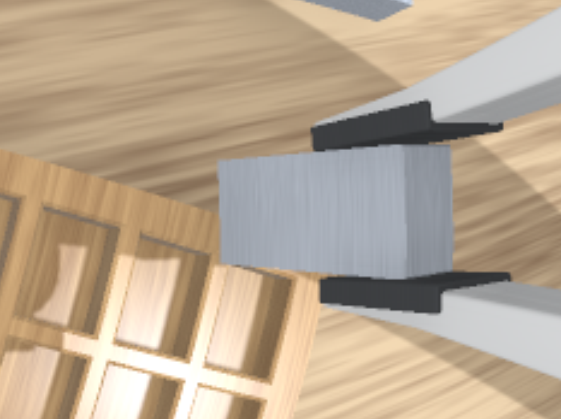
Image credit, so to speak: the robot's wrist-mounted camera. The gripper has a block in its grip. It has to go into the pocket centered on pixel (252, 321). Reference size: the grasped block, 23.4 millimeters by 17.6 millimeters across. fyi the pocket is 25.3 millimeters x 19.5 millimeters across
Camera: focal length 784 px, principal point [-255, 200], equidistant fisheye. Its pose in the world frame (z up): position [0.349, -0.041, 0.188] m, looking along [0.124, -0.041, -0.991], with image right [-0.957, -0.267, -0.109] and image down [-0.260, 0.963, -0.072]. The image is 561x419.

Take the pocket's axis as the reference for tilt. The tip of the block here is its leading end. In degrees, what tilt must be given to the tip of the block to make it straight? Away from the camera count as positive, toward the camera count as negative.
+12°
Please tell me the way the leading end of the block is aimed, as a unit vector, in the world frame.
[0.21, 0.00, -0.98]
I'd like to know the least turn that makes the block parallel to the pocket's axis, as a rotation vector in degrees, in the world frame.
[0, 12, 0]
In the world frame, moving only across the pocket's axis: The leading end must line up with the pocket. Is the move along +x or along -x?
-x
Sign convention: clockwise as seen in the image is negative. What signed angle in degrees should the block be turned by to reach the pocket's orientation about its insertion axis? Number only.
-18
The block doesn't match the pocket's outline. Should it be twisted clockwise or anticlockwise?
clockwise
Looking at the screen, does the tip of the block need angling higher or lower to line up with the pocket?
Lower
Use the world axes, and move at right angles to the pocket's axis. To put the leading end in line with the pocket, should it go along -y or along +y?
+y
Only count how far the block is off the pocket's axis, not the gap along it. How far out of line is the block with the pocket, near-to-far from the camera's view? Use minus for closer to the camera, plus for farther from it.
-5.0 mm
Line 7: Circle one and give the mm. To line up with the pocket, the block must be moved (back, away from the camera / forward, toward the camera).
Back, away from the camera, 5.0 mm
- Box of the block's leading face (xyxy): [217, 161, 270, 261]
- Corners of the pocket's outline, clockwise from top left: [232, 260], [294, 279], [269, 380], [206, 364]
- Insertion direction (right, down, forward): [0.11, 0.07, 0.99]
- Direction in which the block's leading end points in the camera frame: [-0.10, 0.01, 1.00]
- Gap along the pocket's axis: 3.6 mm
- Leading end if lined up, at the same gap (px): [259, 322]
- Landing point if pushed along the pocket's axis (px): [238, 211]
